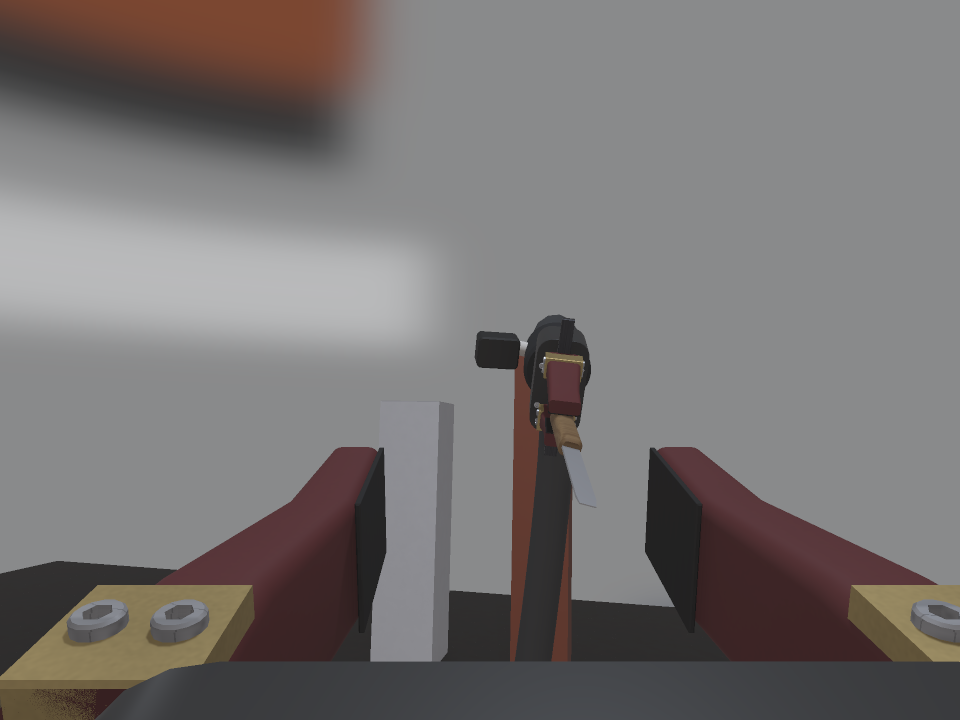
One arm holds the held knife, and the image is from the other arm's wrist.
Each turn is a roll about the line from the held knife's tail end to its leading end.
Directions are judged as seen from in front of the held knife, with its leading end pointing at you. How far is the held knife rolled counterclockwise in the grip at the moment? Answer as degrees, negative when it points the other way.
-10

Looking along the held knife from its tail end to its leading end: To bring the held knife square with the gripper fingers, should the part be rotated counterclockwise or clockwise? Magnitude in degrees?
clockwise, 10°

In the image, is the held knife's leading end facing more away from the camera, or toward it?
toward

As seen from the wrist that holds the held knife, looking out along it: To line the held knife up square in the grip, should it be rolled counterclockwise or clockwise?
clockwise
